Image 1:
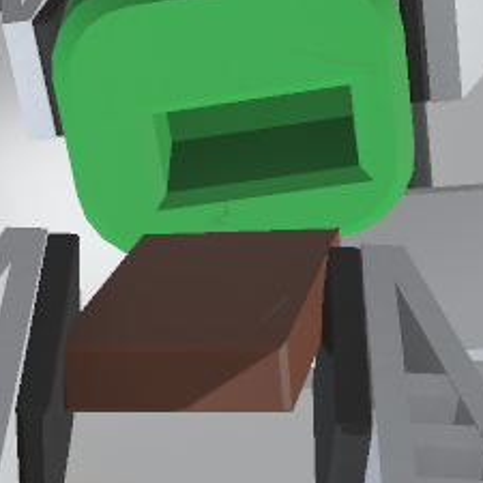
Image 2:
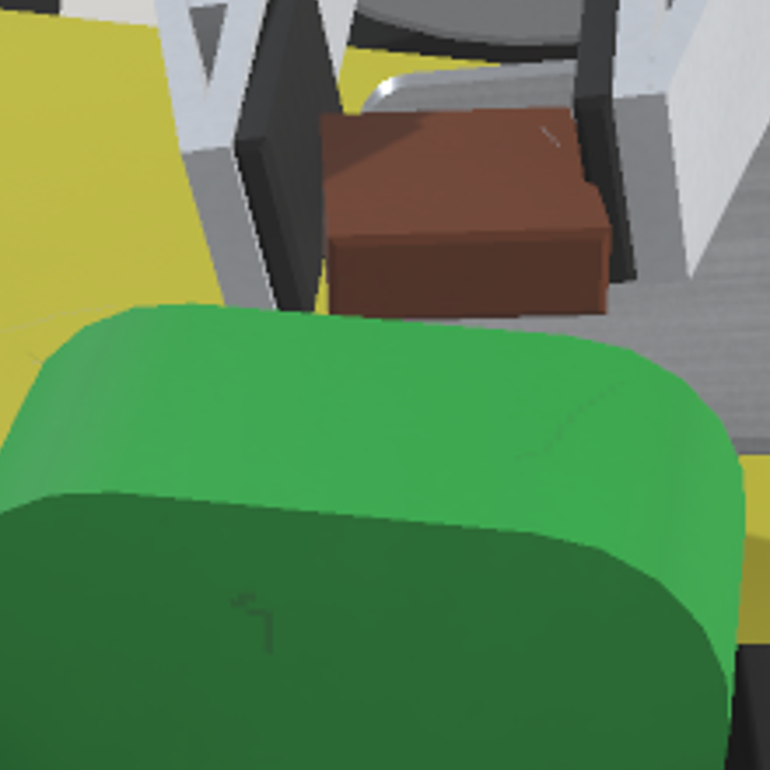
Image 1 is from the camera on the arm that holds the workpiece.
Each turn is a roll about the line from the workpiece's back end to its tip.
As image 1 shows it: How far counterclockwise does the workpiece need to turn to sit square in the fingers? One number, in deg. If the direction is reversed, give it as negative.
-9
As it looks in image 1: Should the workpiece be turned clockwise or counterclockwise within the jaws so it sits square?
Clockwise
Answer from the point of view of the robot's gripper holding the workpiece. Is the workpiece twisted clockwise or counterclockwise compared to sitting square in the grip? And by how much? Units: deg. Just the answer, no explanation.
9° counterclockwise
